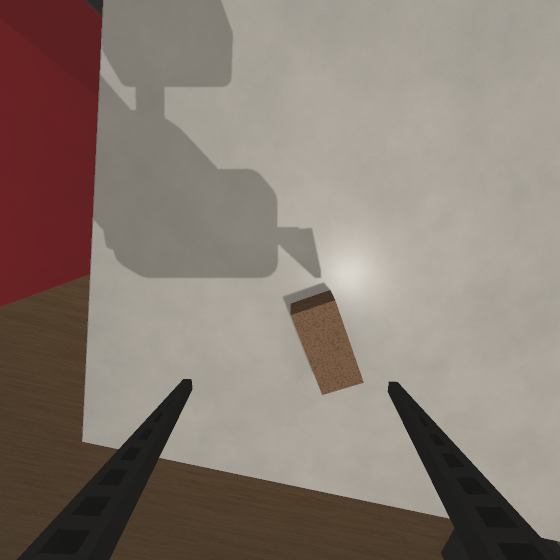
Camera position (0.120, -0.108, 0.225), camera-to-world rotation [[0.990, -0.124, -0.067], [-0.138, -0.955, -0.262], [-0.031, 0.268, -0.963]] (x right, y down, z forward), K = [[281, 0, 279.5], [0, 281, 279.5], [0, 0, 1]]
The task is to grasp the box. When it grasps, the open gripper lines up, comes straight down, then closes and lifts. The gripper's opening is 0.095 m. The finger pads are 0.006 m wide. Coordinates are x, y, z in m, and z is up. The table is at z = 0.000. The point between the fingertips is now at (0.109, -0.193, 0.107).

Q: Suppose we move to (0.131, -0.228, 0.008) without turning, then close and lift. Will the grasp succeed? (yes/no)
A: yes

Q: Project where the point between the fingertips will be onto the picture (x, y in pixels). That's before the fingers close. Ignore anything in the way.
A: (320, 344)

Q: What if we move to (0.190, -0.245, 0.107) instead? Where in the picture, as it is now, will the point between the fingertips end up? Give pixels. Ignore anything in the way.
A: (458, 455)

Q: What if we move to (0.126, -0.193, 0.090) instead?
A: (320, 362)

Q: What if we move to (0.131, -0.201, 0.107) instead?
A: (336, 394)

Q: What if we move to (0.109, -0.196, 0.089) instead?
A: (289, 368)

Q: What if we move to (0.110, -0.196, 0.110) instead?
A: (292, 393)

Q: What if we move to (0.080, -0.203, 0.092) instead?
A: (239, 388)

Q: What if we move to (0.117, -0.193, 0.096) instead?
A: (305, 369)

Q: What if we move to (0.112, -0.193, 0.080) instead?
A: (294, 355)
